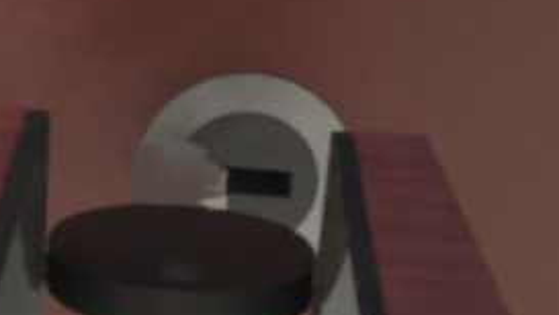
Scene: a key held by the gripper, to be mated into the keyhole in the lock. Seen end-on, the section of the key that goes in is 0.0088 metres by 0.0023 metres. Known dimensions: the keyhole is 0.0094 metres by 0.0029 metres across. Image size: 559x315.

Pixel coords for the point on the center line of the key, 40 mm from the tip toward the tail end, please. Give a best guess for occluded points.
(180, 295)

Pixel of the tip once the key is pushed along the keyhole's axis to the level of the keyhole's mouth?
(179, 146)

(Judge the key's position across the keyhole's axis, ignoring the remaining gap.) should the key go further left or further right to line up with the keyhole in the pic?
further right

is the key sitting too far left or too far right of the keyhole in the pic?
too far left

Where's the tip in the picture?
(179, 153)

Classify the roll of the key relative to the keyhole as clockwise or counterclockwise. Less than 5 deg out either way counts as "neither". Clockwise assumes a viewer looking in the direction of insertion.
neither

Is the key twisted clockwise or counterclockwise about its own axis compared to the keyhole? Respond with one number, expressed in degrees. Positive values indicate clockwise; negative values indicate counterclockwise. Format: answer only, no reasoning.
-1

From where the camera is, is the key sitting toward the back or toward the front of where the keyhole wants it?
front

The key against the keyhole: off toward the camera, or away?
toward the camera

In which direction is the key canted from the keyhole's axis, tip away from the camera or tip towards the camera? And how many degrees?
away, 4 deg

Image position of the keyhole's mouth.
(245, 181)

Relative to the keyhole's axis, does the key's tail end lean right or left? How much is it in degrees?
0 deg

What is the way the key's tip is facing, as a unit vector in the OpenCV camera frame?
[0.01, -0.28, 0.96]

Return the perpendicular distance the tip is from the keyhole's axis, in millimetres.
7.6 mm
